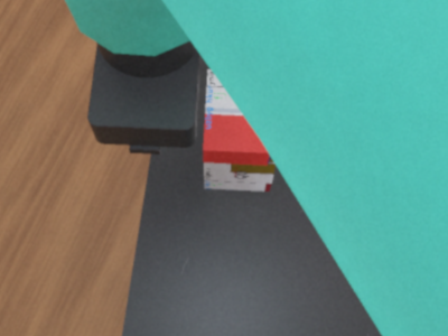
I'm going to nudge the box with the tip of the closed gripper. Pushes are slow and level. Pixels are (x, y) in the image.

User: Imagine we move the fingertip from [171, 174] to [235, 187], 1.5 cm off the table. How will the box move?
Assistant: It slides, and turns counterclockwise by about 30° (seen from above).
